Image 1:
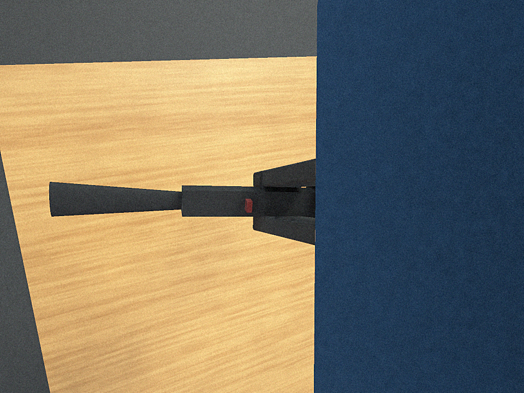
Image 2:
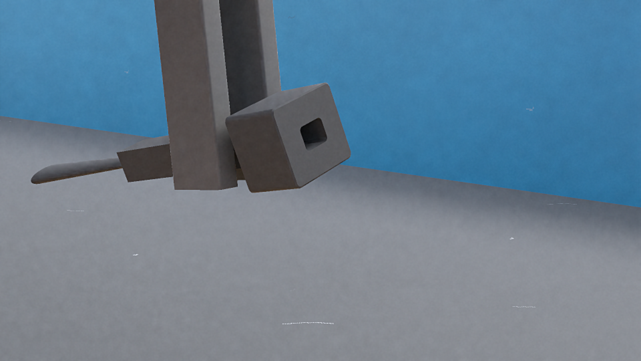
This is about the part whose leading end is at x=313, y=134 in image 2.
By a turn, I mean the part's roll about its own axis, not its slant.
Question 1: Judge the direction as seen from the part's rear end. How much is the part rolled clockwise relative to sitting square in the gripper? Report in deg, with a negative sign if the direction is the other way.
15
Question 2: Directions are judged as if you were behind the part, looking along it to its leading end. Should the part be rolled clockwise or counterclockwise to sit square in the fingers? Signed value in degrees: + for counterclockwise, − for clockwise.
15
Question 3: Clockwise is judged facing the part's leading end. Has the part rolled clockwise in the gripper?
No
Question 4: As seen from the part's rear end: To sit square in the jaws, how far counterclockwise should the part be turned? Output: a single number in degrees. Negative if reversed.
15
